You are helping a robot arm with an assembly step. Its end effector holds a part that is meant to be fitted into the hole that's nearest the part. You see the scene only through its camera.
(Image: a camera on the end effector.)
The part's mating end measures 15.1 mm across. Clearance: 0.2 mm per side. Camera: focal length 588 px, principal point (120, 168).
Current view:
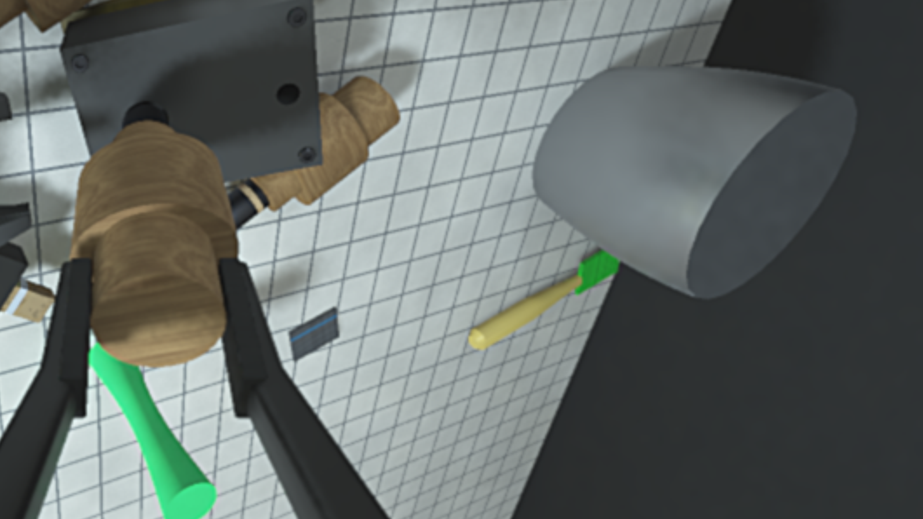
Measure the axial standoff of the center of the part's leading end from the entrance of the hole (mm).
4.3

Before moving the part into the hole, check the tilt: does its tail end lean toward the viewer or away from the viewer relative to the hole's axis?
Away

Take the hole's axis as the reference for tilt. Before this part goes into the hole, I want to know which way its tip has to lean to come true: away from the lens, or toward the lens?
Away from the lens

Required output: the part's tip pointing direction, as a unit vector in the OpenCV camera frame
[0.00, -0.55, 0.83]

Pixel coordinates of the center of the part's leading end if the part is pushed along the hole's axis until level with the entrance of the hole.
(144, 118)

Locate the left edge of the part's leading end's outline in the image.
(123, 125)

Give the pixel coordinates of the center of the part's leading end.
(144, 123)

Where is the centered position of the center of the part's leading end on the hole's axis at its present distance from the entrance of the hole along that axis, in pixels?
(146, 127)

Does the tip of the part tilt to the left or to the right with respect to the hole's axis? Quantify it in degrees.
0°

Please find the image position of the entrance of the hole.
(146, 122)

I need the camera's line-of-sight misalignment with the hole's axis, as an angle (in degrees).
26

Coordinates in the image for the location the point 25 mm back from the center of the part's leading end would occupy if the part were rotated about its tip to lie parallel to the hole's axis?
(147, 161)

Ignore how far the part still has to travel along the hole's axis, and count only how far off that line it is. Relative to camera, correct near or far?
Far

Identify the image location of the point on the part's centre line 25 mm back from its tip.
(147, 165)
